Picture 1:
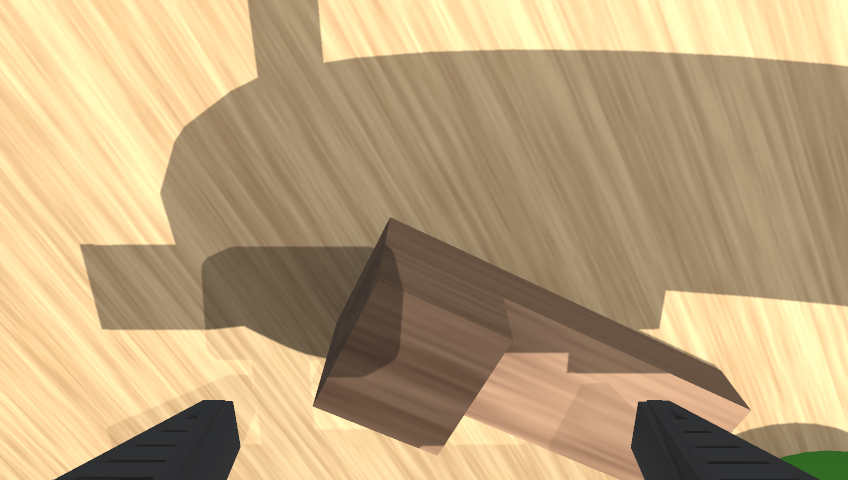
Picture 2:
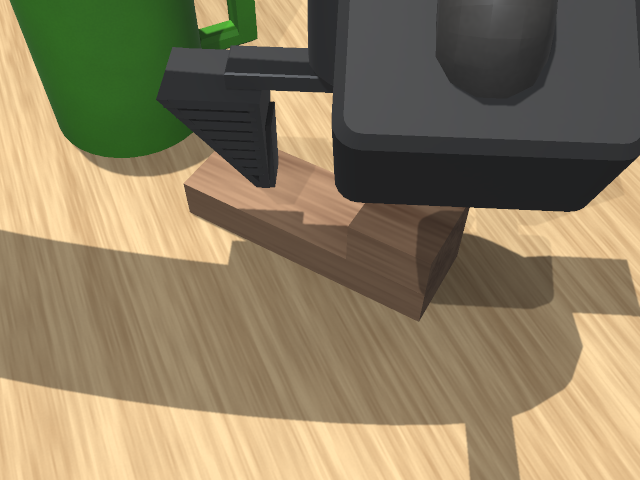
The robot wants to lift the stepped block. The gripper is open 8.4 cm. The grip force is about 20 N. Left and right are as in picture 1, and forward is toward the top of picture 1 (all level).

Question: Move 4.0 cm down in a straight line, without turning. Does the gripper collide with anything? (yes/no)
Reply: yes
